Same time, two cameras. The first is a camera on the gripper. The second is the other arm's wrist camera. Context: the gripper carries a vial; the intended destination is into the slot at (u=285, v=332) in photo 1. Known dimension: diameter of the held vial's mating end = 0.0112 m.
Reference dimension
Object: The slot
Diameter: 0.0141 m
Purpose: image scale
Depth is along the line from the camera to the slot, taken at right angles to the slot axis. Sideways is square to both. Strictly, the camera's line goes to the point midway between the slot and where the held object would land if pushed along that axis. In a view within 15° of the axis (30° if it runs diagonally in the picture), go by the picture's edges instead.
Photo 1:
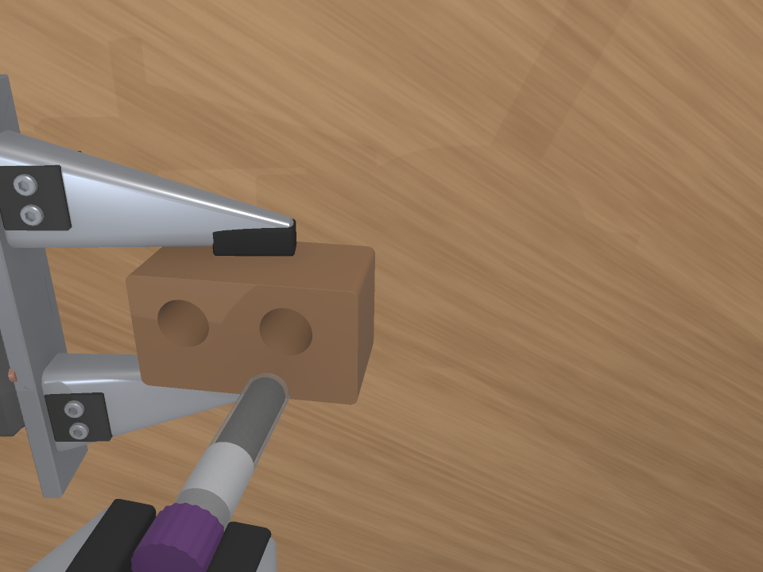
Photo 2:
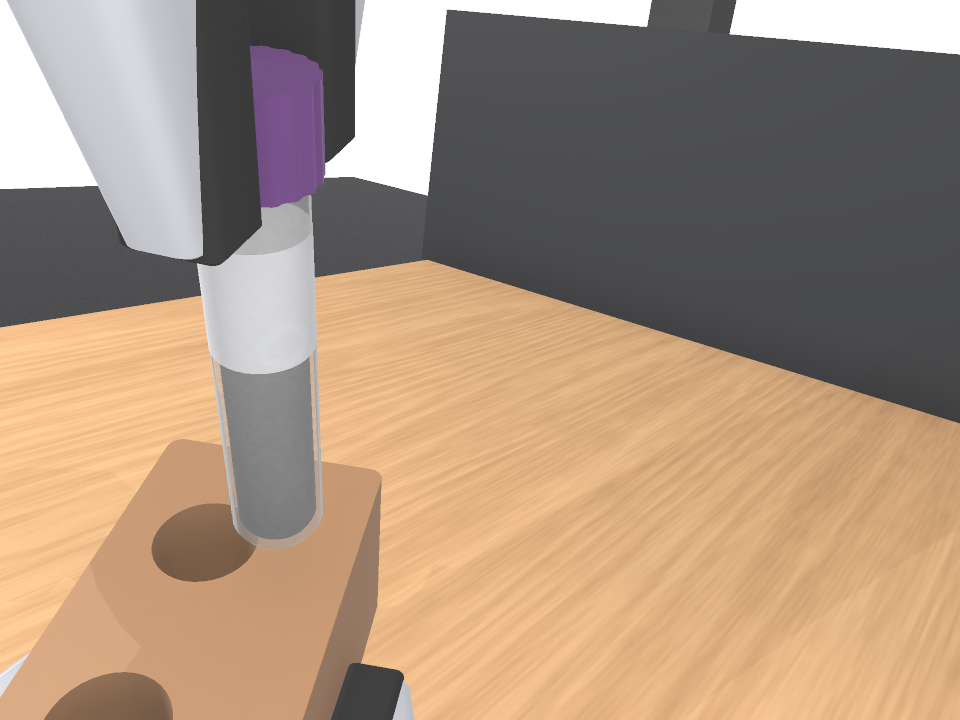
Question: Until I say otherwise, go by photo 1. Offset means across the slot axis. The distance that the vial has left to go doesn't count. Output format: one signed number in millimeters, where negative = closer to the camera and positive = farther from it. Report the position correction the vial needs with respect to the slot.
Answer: -11.4
